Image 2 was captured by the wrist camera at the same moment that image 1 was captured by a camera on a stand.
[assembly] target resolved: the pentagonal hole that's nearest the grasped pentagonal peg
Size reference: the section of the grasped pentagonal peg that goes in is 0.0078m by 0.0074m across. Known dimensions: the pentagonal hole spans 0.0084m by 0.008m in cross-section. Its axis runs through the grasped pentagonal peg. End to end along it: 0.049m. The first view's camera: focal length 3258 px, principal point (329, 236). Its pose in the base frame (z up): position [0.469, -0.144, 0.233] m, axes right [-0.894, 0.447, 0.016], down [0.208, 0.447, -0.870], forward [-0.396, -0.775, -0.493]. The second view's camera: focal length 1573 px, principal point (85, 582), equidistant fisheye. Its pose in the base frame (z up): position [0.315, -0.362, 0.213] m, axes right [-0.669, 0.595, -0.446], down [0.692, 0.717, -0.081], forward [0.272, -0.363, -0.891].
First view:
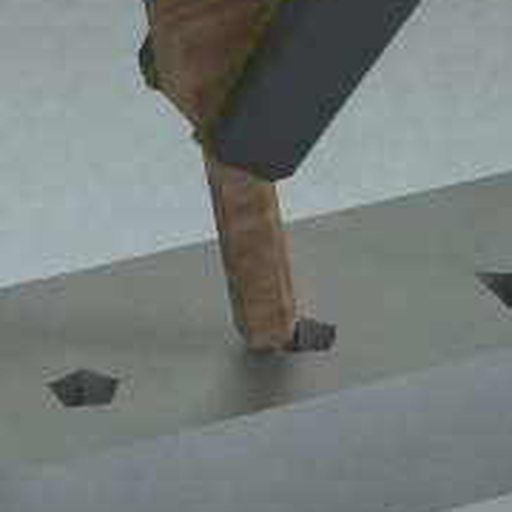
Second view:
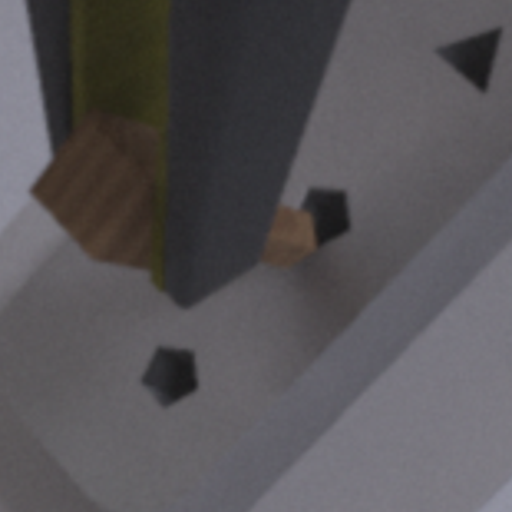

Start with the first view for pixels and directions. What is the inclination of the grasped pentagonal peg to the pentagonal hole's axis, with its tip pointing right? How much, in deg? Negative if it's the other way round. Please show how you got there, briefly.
Tip at (268, 332)
30 mm back along its center line: (232, 130)
If it were straight, that would be at (270, 113)
The difference has a component of 38.2 px left
At about 8.54 px/mm, that's 38.2 / 8.54 = 4.5 mm
Its rear end leans asin(4.5 / 30) = 9° that way, so its tip points right
Answer: 9

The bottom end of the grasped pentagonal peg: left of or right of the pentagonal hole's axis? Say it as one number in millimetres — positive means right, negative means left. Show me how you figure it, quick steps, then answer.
Tip at (268, 332), pentagonal hole at (303, 335)
Gap along the axis ≈ 1.6 mm
Pushed straight in, it lands at (268, 343)
Its miss has a component of 34.9 px left
Scale that way ≈ 8.16 px/mm
Offset = 34.9 / 8.16 = 4.3 mm
Answer: -4.3

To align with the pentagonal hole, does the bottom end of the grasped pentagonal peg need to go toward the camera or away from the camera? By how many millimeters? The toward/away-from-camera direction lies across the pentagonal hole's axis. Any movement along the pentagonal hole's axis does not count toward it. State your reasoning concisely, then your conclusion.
The first view: tip at (268, 332), pentagonal hole at (303, 335)
The second view: tip at (292, 238), pentagonal hole at (321, 215)
Let g be the gap along the axis, d the offset away from the first view's camera, and s the offset to the right in the first view
s ≈ -4.3 mm
In the first view it looks 0.3 mm out along the axis: 0.85 g + 0.52 d = 0.3
In the second view it looks 0.8 mm out along the axis: 0.42 g + 0.81 d - 0.41 s = 0.8
Solving: g = 1.6 mm, d = -2.0 mm
Answer: away, 2.0 mm

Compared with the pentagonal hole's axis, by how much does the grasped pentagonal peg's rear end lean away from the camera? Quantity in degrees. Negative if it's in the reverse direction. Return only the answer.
-6

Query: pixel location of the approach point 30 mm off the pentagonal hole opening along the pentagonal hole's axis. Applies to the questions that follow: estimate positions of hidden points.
(306, 118)

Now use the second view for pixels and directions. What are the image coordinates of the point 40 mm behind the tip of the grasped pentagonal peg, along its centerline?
(133, 194)

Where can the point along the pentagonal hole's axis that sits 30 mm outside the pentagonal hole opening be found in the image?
(238, 139)

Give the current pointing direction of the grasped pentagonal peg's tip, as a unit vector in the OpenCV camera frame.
[0.54, -0.07, 0.84]

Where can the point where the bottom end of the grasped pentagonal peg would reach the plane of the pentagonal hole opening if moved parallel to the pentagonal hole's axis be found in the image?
(296, 241)
